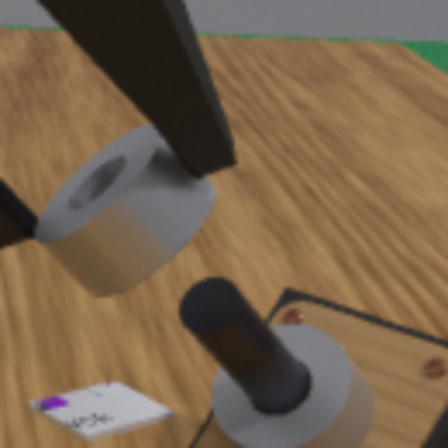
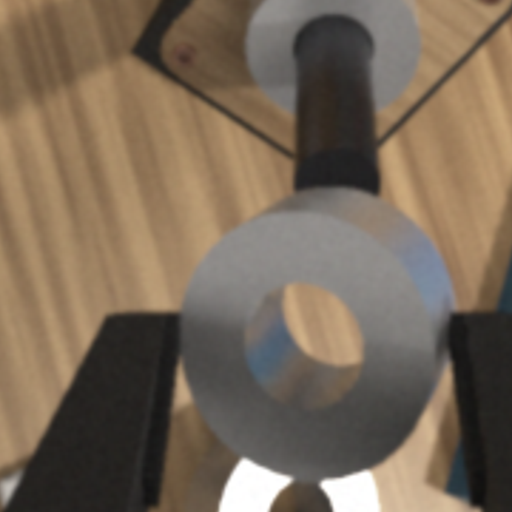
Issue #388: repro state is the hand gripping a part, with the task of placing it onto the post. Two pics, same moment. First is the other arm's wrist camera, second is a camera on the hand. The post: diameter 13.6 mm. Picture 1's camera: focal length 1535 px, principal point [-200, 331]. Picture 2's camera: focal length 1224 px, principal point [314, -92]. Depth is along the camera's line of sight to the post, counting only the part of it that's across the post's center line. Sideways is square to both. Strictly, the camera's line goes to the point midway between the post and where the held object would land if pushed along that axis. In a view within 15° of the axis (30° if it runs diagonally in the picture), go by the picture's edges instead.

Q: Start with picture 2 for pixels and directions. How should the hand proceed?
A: Swing the part's back end 15° right and 27° away from the camera, pivoting on its leading end. Move the part 0.5 mm right and 0.5 mm away from the camera. Then slide it straight on.
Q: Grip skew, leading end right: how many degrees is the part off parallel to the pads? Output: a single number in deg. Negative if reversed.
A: 16
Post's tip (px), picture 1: [208, 305]
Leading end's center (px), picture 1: [151, 240]
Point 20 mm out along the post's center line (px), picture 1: [169, 259]
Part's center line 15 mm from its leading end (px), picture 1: [100, 187]
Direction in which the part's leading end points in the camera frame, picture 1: [0.71, 0.67, 0.22]
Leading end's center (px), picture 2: [336, 308]
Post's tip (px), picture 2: [337, 184]
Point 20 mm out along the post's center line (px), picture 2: [339, 273]
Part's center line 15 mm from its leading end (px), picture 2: [305, 342]
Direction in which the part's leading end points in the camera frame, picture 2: [0.27, 0.04, 0.96]
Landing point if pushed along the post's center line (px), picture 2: [333, 181]
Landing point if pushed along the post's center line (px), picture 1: [206, 303]
